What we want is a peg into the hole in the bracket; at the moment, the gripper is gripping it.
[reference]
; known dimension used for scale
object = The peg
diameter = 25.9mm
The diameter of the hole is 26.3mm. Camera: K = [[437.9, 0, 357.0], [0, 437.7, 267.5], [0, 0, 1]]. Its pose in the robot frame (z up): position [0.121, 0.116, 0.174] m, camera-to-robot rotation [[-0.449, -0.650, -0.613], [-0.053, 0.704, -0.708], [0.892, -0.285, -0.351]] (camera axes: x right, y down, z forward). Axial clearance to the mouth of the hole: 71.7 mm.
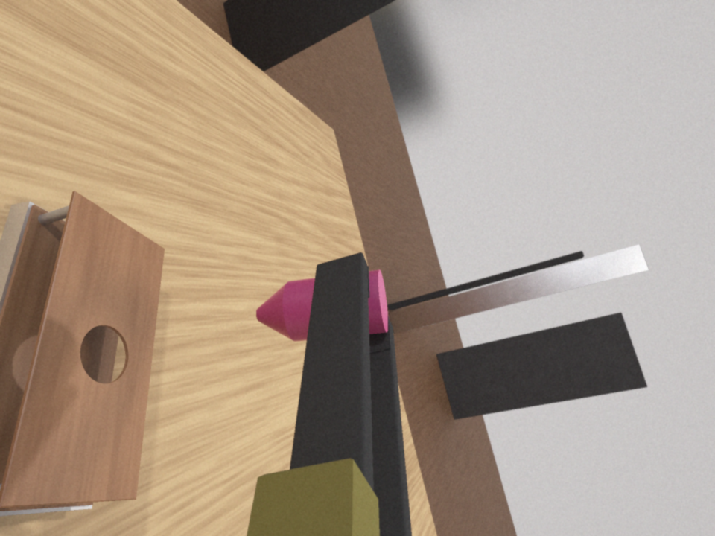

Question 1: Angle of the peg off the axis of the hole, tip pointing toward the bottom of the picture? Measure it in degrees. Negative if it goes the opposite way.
-6.2
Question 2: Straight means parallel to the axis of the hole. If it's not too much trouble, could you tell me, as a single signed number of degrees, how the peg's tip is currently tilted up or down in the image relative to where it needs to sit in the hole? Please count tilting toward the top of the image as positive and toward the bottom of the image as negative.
+6.2°
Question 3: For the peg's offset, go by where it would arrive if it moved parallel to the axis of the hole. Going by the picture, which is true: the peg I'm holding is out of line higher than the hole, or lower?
higher
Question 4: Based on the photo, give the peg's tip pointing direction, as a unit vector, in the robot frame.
[0.27, 0.03, -0.96]
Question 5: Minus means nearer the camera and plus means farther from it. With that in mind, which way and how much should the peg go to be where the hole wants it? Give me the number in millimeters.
-10.4 mm
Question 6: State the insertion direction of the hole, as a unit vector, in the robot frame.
[0.13, 0.05, -0.99]
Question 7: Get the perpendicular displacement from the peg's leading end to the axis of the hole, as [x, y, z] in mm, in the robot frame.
[6.1, 8.5, 1.2]
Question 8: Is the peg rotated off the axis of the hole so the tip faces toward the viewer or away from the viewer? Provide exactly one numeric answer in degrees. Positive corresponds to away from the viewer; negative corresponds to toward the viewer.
-4.9
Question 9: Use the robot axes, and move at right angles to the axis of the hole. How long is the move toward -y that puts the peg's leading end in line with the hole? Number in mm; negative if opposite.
-8.5
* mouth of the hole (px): (105, 353)
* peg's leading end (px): (258, 314)
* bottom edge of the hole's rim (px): (111, 382)
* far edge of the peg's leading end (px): (261, 314)
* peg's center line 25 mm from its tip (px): (314, 308)
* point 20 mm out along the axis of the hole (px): (143, 345)
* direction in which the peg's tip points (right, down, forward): [-0.98, 0.12, 0.15]
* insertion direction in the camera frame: [-0.95, 0.23, 0.23]
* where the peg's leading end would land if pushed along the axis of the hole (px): (122, 346)
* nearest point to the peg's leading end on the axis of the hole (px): (247, 321)
